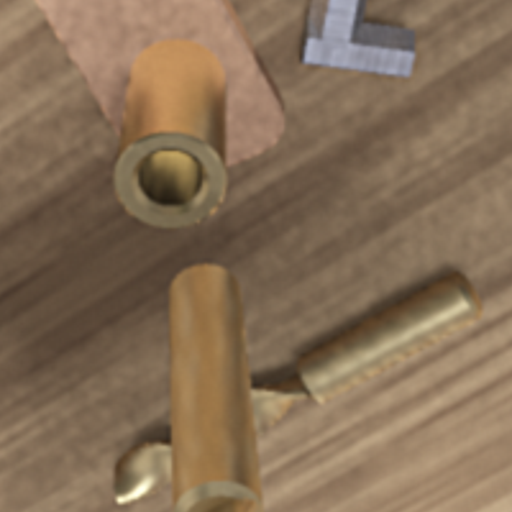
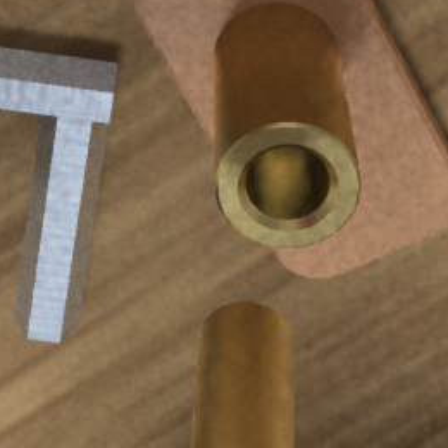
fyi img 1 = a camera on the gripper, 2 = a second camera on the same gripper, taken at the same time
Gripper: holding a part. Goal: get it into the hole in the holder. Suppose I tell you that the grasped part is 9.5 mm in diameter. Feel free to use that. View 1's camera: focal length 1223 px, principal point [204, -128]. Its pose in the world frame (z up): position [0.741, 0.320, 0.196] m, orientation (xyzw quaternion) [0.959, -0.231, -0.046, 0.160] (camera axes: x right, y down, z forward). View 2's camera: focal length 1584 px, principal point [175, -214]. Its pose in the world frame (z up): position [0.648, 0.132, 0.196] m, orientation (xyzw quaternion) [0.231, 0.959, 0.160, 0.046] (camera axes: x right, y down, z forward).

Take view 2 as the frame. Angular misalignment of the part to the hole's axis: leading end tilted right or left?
Right

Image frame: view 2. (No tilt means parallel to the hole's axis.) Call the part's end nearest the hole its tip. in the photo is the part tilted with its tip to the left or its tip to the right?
right

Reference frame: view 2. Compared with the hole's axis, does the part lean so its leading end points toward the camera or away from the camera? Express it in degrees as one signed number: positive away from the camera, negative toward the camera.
0
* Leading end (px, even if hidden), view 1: [204, 290]
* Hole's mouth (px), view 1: [170, 182]
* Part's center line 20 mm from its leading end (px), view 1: [211, 402]
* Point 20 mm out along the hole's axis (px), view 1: [164, 266]
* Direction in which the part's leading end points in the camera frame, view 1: [-0.04, -0.33, 0.94]
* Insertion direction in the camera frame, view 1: [0.01, -0.33, 0.94]
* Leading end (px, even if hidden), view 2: [246, 335]
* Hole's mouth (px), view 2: [288, 188]
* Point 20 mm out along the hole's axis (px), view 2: [298, 297]
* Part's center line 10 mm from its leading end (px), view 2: [243, 403]
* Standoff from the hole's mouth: 26 mm
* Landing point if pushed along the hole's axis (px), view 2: [240, 191]
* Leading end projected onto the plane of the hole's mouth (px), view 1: [207, 179]
